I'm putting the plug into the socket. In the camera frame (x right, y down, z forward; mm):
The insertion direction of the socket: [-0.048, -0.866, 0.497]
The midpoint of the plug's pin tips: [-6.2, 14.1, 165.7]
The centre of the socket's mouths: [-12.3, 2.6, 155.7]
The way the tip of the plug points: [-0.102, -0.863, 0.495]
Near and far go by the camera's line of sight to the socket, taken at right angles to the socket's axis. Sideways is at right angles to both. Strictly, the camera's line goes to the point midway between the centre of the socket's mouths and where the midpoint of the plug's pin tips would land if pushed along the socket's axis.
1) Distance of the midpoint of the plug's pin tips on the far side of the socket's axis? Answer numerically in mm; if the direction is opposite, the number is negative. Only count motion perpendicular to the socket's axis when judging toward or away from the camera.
14.2
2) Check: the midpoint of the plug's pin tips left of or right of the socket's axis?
right
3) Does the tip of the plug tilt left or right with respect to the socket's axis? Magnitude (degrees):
left, 3°
